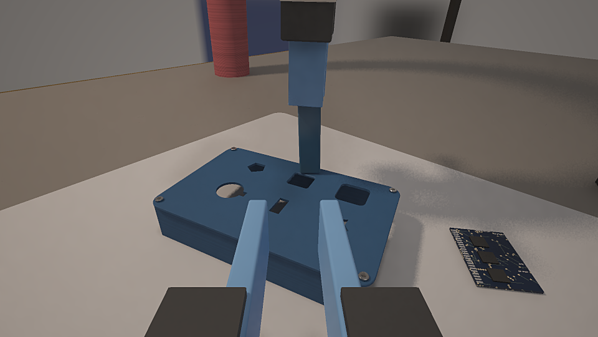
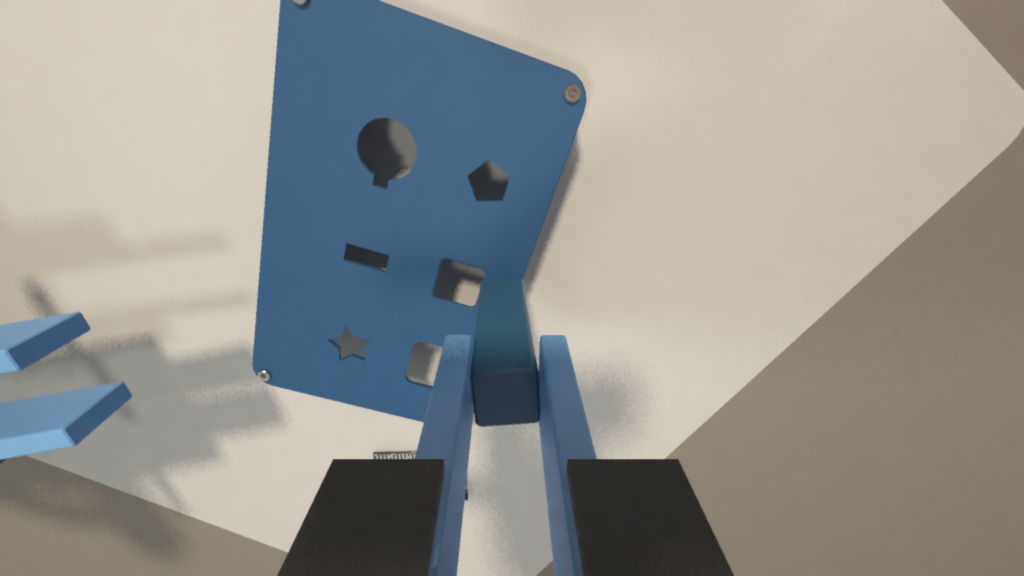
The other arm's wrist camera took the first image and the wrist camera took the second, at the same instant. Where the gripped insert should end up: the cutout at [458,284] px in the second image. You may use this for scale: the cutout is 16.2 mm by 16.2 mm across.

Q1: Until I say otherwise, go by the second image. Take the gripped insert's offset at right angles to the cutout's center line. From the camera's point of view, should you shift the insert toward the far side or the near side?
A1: The near side
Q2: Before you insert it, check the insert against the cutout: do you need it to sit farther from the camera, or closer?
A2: Closer
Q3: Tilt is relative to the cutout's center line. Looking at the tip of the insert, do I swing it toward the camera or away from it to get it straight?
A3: Toward
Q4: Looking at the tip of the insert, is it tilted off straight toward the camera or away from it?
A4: Away
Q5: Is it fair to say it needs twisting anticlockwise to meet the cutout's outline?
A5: No
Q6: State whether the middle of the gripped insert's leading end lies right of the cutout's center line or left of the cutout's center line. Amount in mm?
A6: Right, 16.5 mm
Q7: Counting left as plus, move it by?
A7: 16.5 mm
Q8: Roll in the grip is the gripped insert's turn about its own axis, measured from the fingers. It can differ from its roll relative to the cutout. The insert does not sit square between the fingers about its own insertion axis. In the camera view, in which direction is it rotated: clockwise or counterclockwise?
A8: Counterclockwise
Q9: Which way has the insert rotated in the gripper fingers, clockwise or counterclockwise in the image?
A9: Counterclockwise
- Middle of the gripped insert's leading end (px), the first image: (310, 168)
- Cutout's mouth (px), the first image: (301, 179)
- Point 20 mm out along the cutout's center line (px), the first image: (302, 155)
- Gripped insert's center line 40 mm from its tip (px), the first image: (309, 118)
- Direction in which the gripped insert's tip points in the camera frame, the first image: [0.04, 0.87, 0.49]
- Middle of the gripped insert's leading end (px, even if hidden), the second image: (502, 297)
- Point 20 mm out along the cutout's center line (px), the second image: (452, 309)
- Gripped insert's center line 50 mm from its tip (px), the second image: (505, 369)
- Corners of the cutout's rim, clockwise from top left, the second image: (442, 258), (486, 271), (474, 309), (432, 297)
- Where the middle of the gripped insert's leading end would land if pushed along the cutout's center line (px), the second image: (502, 296)
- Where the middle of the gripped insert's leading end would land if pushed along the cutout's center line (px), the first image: (310, 169)
